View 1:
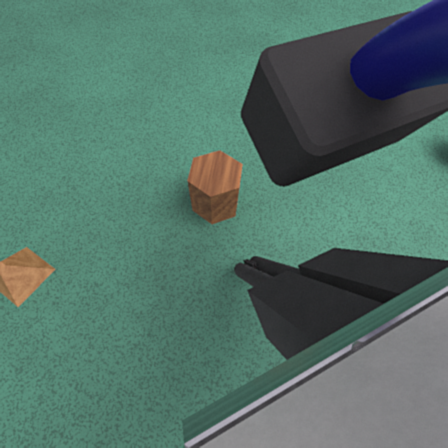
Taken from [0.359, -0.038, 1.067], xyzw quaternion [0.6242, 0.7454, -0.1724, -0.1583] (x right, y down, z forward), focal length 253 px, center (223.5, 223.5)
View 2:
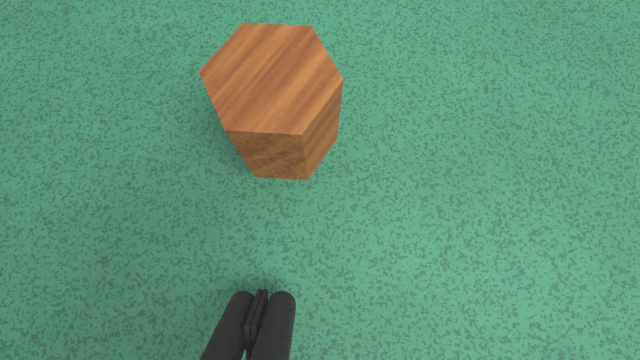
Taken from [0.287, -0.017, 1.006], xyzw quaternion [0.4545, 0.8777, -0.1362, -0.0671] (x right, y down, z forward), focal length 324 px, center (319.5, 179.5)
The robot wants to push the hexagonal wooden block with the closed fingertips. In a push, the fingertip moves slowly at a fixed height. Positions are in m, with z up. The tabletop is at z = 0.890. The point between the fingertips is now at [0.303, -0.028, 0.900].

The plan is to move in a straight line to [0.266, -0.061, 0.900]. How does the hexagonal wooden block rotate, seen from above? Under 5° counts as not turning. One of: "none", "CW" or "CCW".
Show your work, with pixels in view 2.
The push goes from [263, 303] to [255, 154].
In view 2, it goes mostly up.
The center of mass is at [279, 111]. Projected to the push's height, it's at [283, 125].
The push's line passes left of the center of mass.
Pushing up, left of the center of mass, turns it clockwise.
Answer: CW
